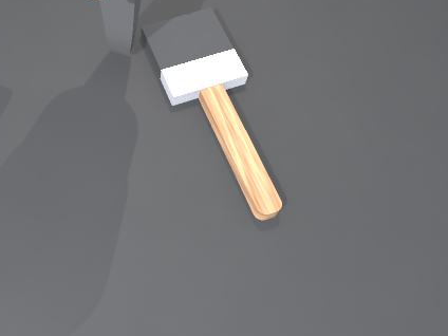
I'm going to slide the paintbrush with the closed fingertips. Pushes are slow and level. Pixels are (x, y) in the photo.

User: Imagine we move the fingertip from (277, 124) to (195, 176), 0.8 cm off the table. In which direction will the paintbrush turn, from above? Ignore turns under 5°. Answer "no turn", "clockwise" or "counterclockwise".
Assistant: clockwise
